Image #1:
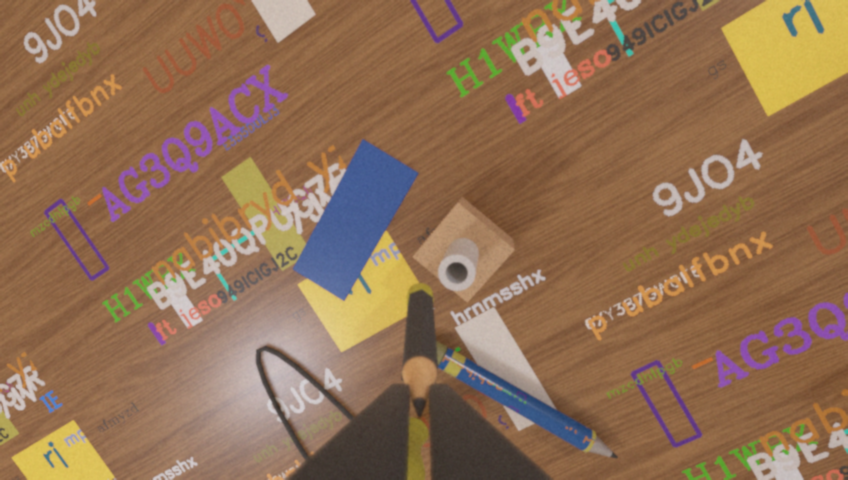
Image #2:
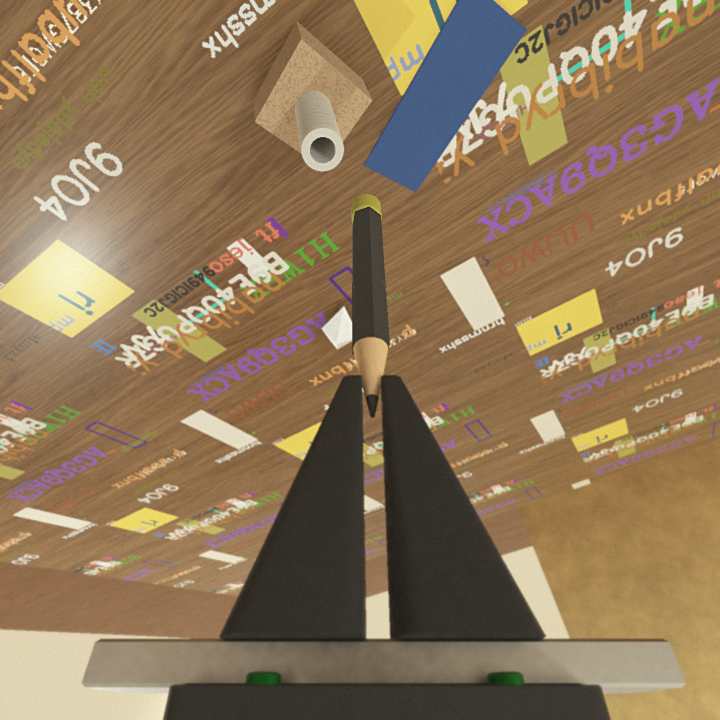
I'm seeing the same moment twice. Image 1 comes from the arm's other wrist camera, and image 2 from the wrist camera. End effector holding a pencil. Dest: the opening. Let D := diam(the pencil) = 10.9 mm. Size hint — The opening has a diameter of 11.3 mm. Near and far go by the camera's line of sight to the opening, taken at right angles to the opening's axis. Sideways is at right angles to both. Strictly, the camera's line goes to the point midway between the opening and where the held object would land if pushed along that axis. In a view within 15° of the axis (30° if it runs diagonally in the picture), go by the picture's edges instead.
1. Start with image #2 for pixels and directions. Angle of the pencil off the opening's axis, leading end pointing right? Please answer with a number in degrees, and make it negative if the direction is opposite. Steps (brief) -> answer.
Leading end at [366, 206]
50 mm back along its center line: [368, 295]
If it were straight, that would be at [393, 293]
The difference has a component of 24.6 px left
At about 3.34 px/mm, that's 24.6 / 3.34 = 7.4 mm
Its back end leans asin(7.4 / 50) = 9° that way, so its leading end points right
=> 9

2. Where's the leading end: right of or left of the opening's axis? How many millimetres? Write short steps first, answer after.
Leading end at [366, 206], opening at [322, 150]
Gap along the axis ≈ 44.9 mm
Pushed straight in, it lands at [349, 152]
Its miss has a component of 25.0 px right
Scale that way ≈ 2.28 px/mm
Offset = 25.0 / 2.28 = 11.0 mm
=> 11.0 mm right

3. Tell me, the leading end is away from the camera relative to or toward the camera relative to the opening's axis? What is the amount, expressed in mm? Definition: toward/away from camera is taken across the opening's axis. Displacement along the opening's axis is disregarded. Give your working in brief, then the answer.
Image #2: leading end at [366, 206], opening at [322, 150]
Image #1: leading end at [419, 294], opening at [456, 272]
Let g be the gap along the axis, d the offset away from image #2's camera, and s the offset to the right in image #2
s ≈ 10.9 mm
In image #2 it looks 21.8 mm out along the axis: 0.41 g + 0.91 d - 0.06 s = 21.8
In image #1 it looks 13.3 mm out along the axis: 0.27 g - 0.84 d + 0.47 s = 13.3
Solving: g = 44.6 mm, d = 4.6 mm
=> 4.6 mm away

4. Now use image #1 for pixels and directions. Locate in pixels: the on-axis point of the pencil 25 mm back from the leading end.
[419, 315]

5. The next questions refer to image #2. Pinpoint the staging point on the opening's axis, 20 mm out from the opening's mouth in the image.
[327, 172]

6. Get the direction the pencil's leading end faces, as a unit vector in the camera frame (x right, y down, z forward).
[0.00, -0.76, 0.65]

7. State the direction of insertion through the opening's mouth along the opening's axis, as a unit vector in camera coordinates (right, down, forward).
[-0.15, -0.75, 0.64]

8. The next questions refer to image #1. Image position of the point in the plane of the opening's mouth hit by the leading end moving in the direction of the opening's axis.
[433, 268]
